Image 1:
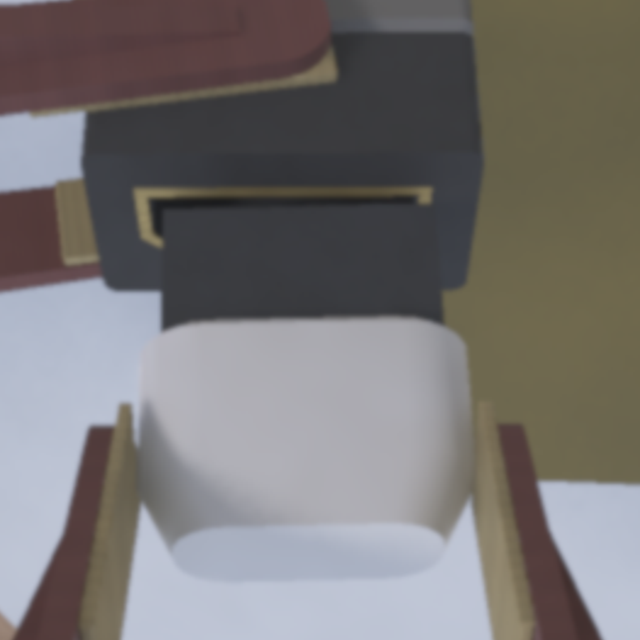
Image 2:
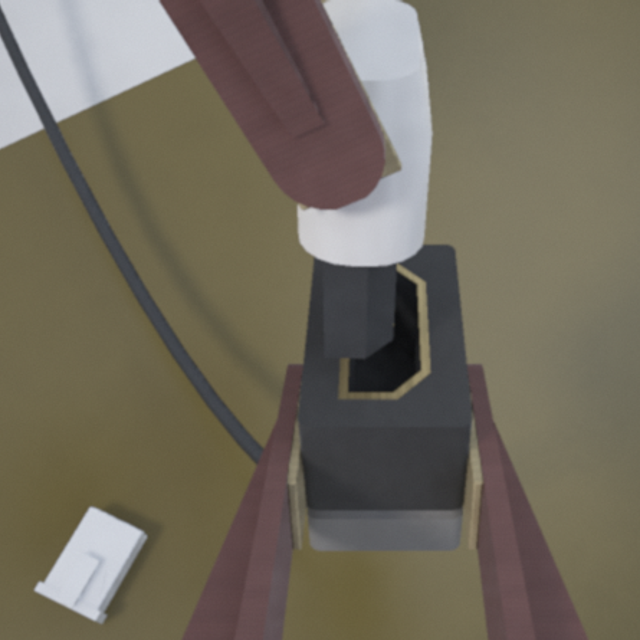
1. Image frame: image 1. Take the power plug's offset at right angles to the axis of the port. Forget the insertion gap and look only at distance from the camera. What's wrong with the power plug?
Too close to the camera.
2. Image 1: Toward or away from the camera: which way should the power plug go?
Away from the camera
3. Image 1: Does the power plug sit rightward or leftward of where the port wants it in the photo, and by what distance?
Rightward, 1.4 mm
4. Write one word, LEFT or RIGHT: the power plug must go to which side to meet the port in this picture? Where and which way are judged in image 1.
LEFT
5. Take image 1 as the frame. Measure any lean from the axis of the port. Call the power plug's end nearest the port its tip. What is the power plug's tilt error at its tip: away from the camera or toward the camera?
The tip is off by 2.0° toward the camera.
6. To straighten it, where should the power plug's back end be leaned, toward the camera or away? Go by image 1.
It should be leaned toward the camera.
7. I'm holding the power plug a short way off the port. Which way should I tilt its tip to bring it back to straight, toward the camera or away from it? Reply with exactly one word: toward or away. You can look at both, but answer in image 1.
away
